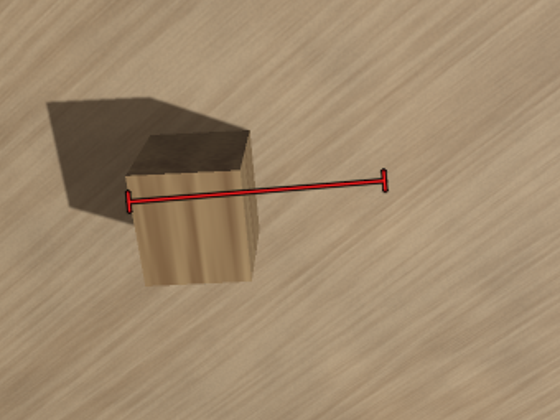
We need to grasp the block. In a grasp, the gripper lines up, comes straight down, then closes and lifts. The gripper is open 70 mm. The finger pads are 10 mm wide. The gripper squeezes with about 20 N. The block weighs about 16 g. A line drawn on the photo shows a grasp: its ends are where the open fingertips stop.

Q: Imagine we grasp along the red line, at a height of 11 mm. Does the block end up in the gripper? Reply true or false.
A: true
